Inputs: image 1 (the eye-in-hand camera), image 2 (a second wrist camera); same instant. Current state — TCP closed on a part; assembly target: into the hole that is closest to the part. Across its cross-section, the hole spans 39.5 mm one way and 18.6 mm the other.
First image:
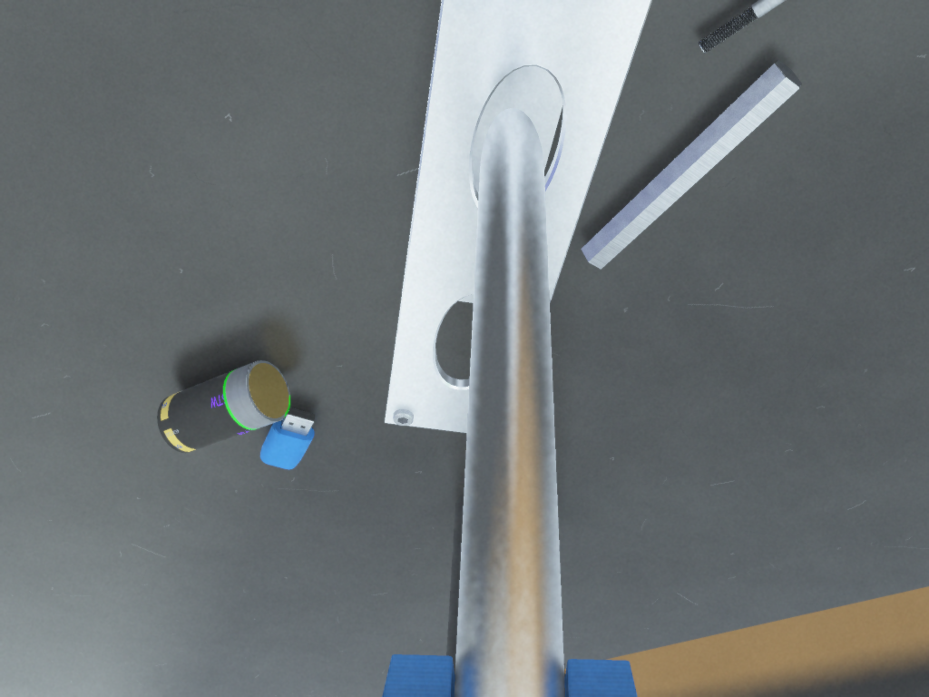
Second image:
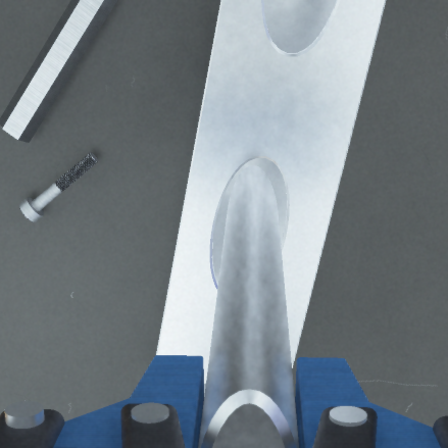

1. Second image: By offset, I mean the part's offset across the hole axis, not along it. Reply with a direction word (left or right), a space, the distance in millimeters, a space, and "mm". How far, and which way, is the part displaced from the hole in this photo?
right 0.9 mm
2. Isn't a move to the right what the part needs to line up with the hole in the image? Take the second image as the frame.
No
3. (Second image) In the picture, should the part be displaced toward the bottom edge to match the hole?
Yes
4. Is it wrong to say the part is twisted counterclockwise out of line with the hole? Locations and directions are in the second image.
No
